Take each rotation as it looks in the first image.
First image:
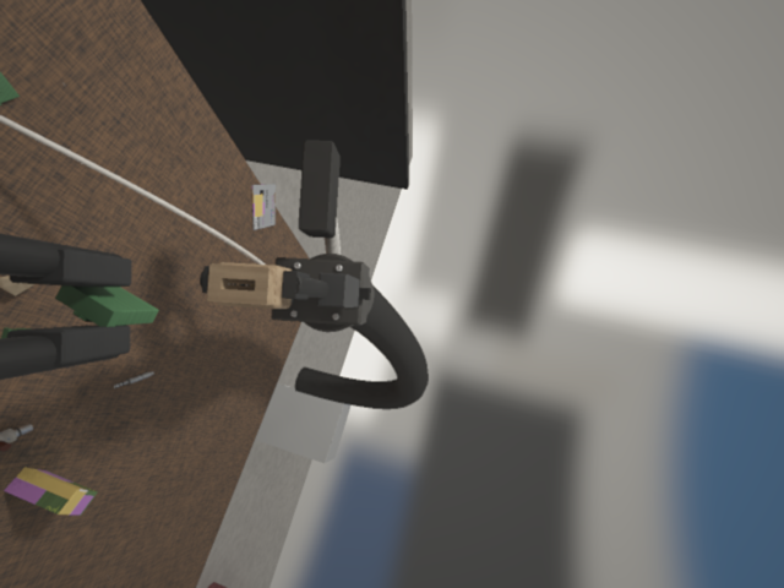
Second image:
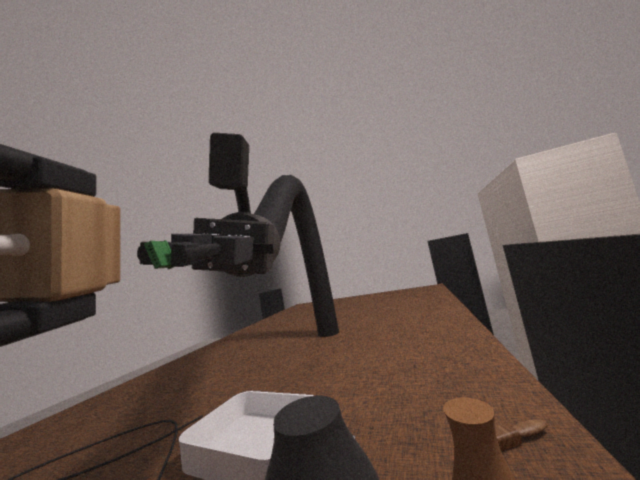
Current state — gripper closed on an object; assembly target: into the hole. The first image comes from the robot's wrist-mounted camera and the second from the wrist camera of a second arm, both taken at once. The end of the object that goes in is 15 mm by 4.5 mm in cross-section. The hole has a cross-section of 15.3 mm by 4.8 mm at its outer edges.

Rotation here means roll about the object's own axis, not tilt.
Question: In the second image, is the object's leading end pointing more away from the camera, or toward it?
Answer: toward
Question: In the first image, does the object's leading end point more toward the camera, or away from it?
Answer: away
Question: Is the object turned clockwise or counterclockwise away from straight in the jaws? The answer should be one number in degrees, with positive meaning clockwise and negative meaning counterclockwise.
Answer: +28.4
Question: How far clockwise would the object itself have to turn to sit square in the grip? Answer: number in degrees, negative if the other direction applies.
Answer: -28.4
